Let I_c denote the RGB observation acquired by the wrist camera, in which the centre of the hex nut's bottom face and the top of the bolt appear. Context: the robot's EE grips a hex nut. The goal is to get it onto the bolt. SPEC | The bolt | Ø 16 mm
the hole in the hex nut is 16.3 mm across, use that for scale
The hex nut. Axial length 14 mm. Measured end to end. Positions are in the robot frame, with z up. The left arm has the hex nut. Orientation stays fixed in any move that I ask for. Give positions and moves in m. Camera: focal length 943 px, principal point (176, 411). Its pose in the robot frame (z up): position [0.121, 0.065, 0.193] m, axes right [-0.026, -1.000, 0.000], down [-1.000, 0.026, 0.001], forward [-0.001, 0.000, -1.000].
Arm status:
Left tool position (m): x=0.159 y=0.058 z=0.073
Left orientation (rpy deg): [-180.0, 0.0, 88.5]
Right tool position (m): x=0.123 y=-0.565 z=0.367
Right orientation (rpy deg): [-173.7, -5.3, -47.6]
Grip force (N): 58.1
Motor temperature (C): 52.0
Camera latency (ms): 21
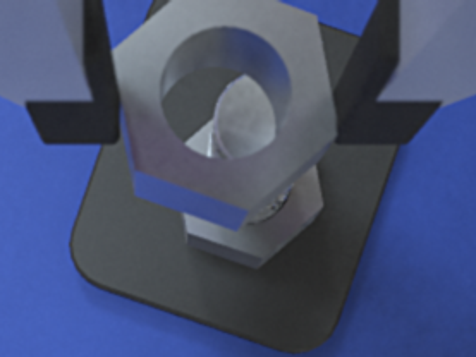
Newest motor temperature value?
52.0 C
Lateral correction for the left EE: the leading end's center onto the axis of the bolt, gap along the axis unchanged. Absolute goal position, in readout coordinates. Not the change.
x=0.163 y=0.050 z=0.073
